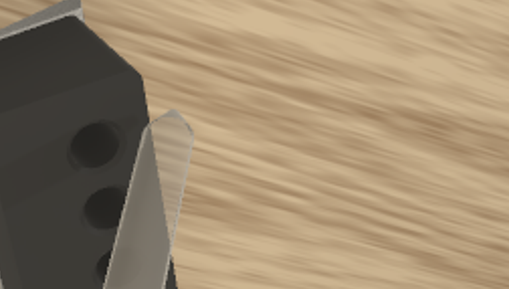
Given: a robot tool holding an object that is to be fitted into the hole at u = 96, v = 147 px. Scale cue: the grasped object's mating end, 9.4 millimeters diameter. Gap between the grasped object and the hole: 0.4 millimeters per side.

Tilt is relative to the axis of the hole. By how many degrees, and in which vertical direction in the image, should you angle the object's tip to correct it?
14.4° down
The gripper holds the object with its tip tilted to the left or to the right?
The tip is tilted to the right.
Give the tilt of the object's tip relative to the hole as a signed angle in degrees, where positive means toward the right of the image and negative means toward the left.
+23.2°
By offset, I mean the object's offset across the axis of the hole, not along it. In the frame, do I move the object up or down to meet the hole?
down
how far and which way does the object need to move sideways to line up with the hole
12.0 mm left
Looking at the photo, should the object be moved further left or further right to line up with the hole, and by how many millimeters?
Further left, 12.0 mm
